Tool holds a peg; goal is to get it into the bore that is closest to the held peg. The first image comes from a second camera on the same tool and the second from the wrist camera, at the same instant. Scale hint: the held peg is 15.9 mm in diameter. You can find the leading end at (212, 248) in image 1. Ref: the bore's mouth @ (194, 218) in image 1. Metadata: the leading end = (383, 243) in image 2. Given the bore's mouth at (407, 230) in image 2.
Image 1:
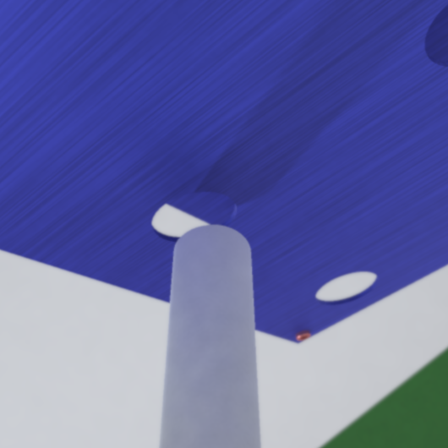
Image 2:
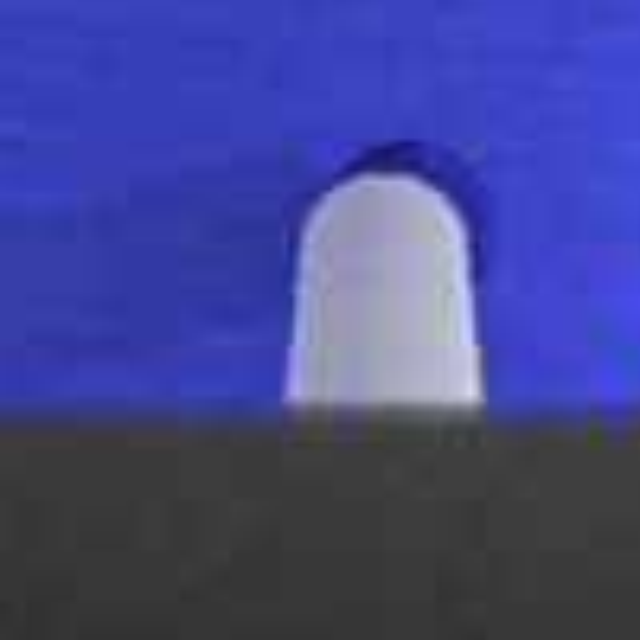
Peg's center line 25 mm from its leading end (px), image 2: (383, 371)

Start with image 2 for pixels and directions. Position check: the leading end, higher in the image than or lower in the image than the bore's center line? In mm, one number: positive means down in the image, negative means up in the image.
0.5
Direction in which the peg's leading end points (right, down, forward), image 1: [-0.01, -0.64, 0.77]

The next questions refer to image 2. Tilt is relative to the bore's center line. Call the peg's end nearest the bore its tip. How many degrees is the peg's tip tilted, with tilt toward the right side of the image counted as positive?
2.6°

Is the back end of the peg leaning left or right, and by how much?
Left, 2.6°

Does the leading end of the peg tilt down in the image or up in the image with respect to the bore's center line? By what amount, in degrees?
Up, 20.5°

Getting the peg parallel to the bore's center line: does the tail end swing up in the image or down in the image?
Up
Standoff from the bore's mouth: 9.8 mm
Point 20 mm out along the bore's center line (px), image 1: (214, 298)
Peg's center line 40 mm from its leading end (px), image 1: (210, 415)
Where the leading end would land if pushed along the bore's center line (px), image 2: (379, 234)
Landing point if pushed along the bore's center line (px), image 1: (202, 210)
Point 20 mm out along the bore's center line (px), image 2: (421, 247)
